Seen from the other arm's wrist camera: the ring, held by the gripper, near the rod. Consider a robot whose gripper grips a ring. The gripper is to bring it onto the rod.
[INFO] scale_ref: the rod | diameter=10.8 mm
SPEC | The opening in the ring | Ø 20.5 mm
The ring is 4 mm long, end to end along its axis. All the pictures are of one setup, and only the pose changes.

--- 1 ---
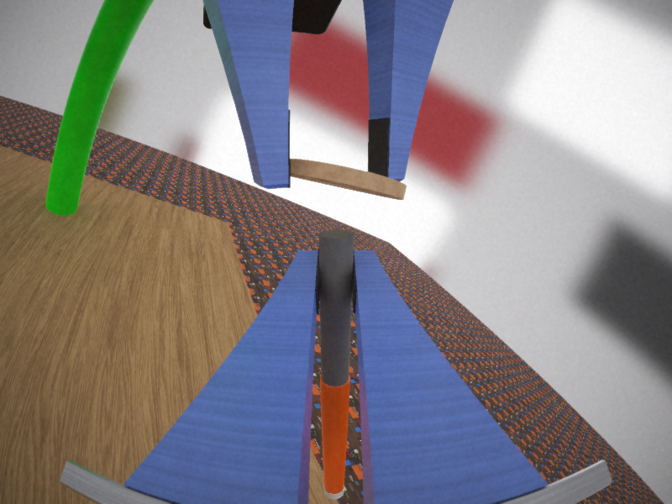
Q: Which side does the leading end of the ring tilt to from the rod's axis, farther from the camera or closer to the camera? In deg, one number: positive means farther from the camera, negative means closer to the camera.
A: -8
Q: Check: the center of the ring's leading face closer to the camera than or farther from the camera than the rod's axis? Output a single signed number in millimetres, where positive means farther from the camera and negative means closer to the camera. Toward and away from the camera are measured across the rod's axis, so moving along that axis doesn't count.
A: 1
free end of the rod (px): [336, 233]
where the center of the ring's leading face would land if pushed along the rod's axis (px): [341, 233]
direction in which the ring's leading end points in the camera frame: [-0.21, 0.96, 0.19]
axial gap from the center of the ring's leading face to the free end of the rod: 15 mm

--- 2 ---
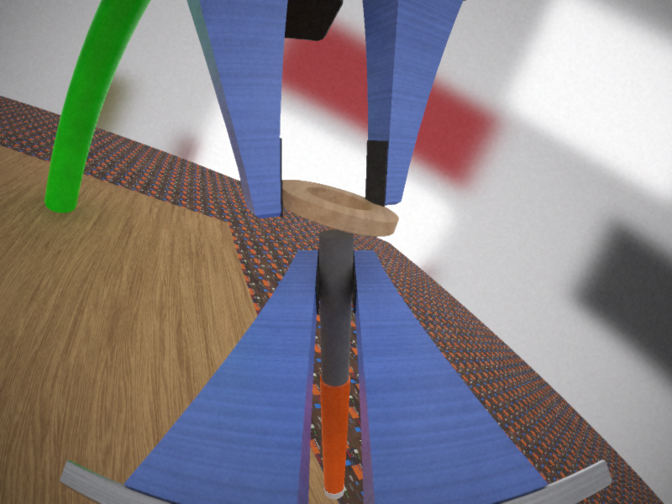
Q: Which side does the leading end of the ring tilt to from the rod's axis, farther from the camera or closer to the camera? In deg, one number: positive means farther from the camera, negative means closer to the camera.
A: 2
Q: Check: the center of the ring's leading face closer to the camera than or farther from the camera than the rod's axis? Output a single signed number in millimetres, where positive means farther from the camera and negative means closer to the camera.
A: 0
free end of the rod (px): [336, 233]
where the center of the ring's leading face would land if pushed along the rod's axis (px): [335, 234]
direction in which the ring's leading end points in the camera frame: [-0.28, 0.89, 0.34]
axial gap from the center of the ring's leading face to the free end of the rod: 7 mm

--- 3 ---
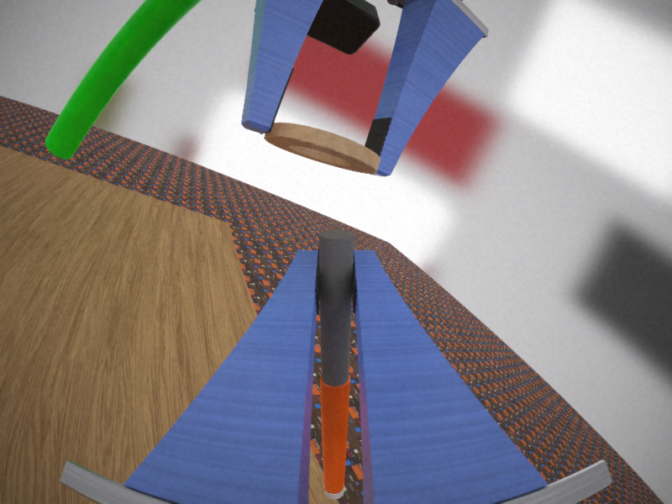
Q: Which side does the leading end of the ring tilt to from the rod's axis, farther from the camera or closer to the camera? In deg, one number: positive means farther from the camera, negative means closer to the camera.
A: -9
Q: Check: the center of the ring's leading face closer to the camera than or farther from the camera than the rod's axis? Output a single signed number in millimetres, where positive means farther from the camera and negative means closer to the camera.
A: 8
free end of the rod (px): [336, 233]
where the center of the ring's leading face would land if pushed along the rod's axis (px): [320, 227]
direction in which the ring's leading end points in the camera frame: [-0.30, 0.94, 0.16]
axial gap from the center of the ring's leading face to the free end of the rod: 24 mm
